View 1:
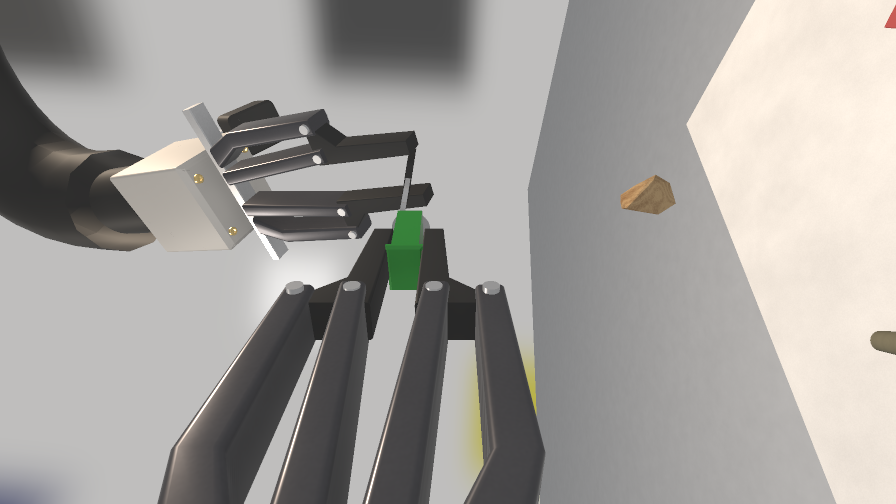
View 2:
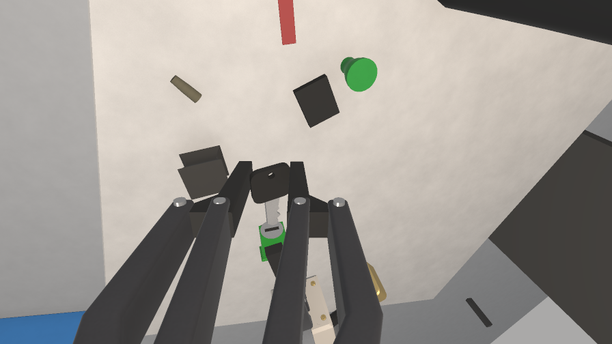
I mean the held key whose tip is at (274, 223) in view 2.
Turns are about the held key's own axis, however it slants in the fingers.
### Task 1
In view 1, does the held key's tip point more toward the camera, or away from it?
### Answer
toward

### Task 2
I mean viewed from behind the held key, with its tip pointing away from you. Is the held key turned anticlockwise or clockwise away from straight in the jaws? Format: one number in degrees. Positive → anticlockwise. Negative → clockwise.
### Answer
25

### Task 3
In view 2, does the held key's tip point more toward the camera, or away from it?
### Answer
away

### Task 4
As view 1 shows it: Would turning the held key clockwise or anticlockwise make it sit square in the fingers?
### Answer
anticlockwise

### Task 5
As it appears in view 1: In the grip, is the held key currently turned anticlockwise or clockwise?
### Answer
clockwise
